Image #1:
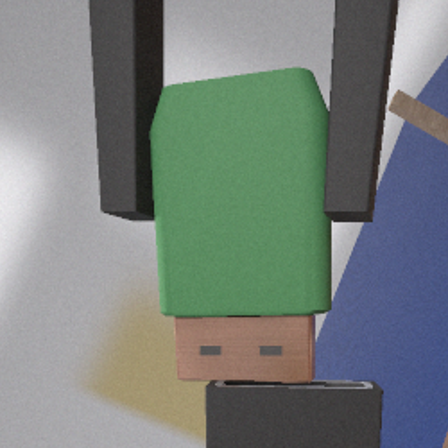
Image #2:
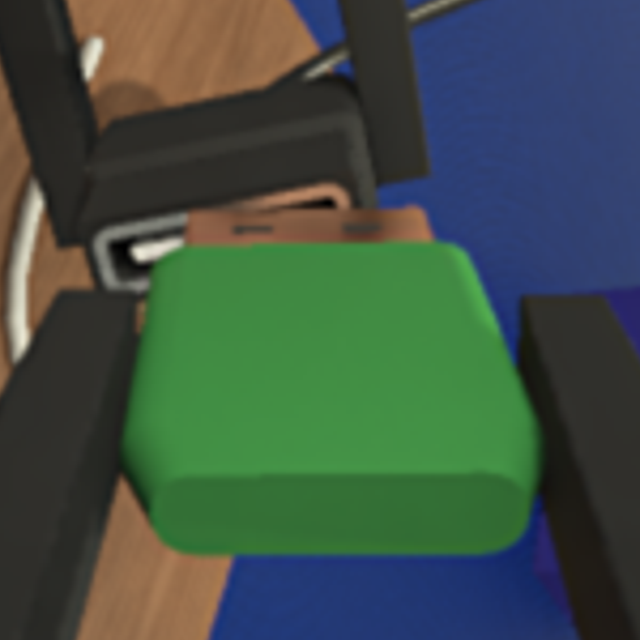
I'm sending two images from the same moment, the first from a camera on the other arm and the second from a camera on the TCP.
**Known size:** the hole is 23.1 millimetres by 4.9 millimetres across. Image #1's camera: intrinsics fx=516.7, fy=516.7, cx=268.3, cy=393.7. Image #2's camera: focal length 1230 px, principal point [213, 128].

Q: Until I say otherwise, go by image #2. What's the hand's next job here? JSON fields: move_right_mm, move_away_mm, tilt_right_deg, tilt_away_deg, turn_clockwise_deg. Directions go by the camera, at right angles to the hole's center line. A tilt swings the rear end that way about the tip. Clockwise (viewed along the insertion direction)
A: {"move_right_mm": -7.8, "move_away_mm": 1.6, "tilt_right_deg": -2, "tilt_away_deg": 0, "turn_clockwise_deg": -12}

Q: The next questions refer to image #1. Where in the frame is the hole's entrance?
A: [293, 383]

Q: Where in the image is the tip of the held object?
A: [245, 379]

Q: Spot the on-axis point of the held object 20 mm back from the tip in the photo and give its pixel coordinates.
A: [241, 254]

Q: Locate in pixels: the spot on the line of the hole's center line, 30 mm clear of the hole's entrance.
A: [297, 191]

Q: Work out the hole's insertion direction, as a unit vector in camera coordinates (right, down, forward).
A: [-0.01, 0.98, 0.18]

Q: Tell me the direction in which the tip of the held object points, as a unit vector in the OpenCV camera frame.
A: [0.02, 0.98, 0.18]

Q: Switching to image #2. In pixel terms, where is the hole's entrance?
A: [224, 240]

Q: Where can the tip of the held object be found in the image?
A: [305, 231]

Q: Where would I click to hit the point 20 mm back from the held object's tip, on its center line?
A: [316, 327]

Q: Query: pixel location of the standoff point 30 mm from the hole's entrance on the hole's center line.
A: [204, 402]

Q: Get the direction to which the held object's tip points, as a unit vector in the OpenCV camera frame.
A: [0.02, -0.31, 0.95]

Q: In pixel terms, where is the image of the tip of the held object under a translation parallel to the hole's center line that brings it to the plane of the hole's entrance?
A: [305, 228]

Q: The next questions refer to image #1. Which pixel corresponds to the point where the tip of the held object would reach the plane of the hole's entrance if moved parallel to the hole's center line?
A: [245, 382]

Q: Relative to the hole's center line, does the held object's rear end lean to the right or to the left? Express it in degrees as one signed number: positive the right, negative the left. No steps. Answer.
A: -2

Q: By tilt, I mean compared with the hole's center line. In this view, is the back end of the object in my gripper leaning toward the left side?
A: Yes
